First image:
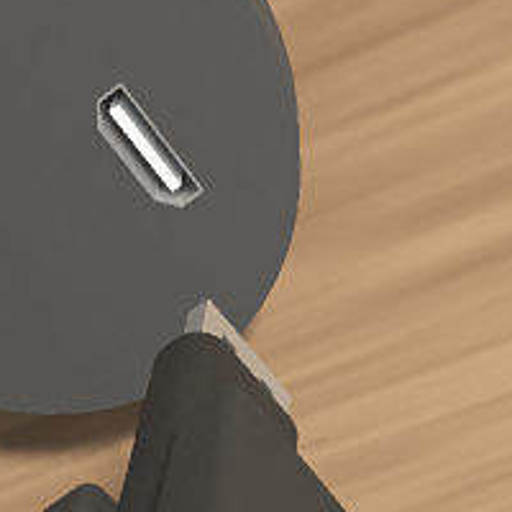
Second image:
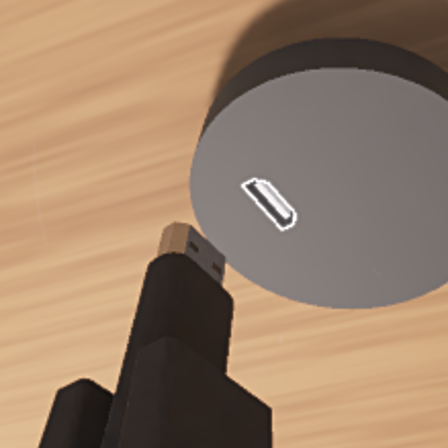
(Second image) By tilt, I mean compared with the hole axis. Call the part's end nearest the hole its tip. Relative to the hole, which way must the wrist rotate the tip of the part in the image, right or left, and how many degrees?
Right, 3 degrees
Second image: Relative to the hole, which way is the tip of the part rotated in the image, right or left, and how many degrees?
Left, 3 degrees
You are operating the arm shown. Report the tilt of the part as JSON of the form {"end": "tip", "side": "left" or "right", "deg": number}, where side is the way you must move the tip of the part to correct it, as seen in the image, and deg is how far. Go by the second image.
{"end": "tip", "side": "right", "deg": 3}
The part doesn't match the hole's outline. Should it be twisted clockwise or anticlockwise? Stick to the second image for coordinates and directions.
clockwise
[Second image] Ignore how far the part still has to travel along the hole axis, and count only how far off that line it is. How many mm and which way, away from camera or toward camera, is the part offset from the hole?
10.3 mm toward the camera.
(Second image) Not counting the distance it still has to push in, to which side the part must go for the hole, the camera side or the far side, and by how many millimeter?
To the far side, 10.3 mm.
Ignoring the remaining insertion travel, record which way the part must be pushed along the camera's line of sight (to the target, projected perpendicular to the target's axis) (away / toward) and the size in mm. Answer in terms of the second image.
Away, 10.3 mm
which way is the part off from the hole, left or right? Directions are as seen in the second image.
left
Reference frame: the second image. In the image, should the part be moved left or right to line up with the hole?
Right
